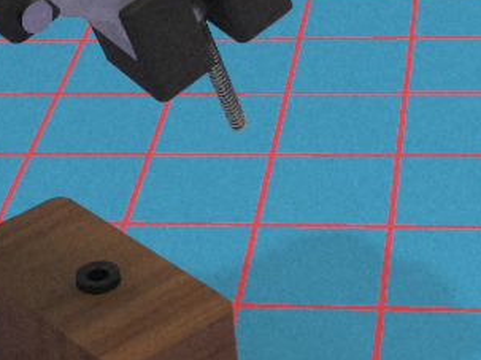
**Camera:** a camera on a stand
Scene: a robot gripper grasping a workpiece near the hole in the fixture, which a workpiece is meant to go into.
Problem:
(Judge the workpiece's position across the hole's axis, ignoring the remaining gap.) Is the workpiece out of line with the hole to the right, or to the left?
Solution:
right
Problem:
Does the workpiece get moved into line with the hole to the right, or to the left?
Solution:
left
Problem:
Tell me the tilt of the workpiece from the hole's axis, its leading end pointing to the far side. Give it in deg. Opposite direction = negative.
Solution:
13.0
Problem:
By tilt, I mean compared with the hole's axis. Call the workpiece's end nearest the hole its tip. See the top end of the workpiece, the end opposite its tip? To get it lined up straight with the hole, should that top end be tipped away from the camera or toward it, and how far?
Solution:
Away from the camera, 13.0 degrees.
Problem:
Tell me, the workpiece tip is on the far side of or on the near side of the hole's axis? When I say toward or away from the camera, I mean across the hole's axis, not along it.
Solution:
near side
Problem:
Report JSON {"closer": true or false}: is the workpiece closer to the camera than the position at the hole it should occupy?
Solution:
{"closer": true}
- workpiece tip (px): [239, 125]
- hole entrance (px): [97, 273]
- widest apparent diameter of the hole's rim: 22 px
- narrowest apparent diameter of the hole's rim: 13 px
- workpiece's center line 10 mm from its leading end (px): [220, 80]
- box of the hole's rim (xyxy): [86, 266, 108, 279]
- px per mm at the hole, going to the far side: 3.2
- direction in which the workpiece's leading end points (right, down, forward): [0.29, 0.62, 0.73]
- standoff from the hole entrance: 34 mm
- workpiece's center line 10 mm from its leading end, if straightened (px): [234, 69]
